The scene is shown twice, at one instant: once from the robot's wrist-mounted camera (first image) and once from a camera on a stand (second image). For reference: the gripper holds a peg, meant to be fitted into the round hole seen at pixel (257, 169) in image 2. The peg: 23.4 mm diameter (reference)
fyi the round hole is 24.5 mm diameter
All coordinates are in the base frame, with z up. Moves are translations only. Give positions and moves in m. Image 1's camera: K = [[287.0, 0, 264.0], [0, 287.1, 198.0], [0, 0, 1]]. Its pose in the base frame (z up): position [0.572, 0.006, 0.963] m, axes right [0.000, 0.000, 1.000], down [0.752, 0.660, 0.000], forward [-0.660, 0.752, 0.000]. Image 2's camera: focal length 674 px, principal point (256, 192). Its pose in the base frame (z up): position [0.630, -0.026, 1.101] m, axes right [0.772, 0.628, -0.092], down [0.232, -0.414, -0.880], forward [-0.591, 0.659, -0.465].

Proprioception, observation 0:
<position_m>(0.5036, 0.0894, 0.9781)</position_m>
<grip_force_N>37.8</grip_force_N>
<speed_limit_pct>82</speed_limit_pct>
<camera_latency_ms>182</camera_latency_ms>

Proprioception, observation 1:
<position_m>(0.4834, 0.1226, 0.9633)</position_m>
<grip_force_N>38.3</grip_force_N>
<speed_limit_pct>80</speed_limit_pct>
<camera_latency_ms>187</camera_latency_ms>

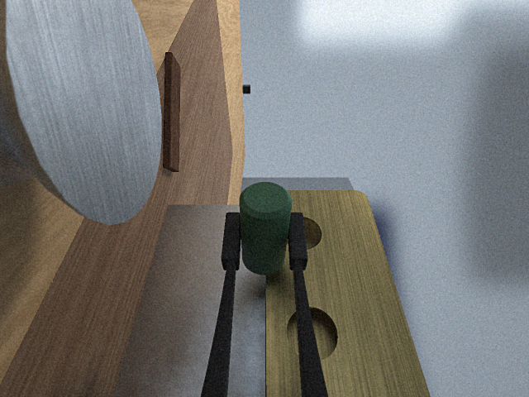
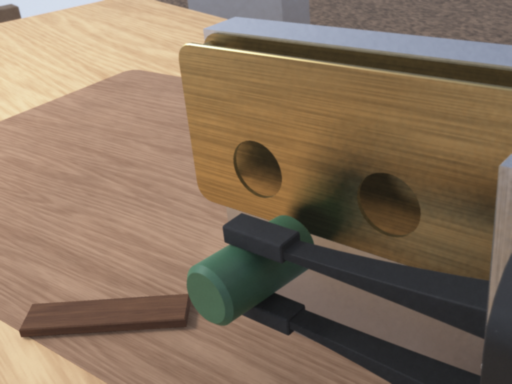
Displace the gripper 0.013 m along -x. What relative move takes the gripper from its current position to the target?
(-0.0130, 0.0000, 0.0000)
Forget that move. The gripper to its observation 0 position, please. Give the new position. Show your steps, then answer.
Now at (0.4834, 0.1226, 0.9633)
Move by (0.0202, -0.0332, 0.0148)
x: 0.4834 + 0.0202 = 0.5036
y: 0.1226 - 0.0332 = 0.0894
z: 0.9633 + 0.0148 = 0.9781
=> (0.5036, 0.0894, 0.9781)
